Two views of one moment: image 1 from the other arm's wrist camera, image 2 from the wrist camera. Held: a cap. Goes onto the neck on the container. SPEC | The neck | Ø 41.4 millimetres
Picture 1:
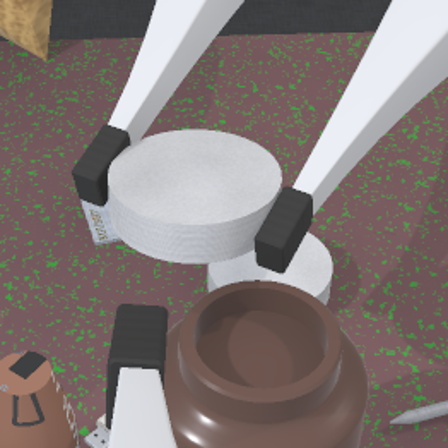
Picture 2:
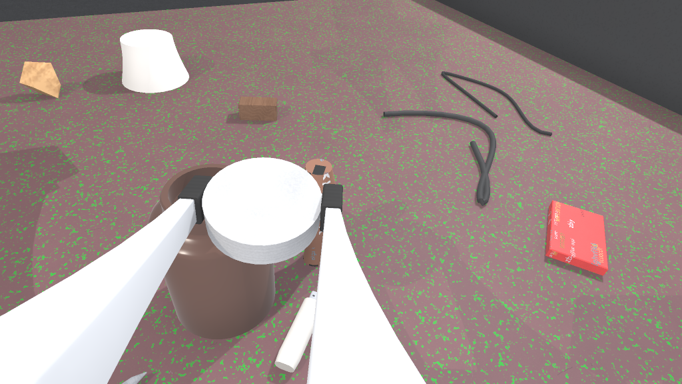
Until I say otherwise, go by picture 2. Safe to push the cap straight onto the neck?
No. Tilt the cap's rear end 6° further from the camera, pivoting on its bottom. Shift the cap 22.5 mm to the left and 33.0 mm further from the camera. Then guide it straight on.
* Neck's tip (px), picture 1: (260, 335)
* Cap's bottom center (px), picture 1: (194, 212)
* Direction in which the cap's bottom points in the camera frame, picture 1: [0.00, 0.76, 0.65]
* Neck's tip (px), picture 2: (206, 189)
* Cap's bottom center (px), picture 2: (264, 217)
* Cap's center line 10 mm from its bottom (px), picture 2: (263, 200)
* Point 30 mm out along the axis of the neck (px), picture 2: (196, 135)
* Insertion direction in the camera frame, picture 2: [-0.08, 0.76, 0.65]
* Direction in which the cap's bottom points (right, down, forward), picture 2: [-0.12, 0.68, 0.72]
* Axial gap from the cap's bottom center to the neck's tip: 9.0 mm
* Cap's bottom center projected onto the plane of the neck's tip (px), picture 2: (265, 232)
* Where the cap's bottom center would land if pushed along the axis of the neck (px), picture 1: (194, 237)
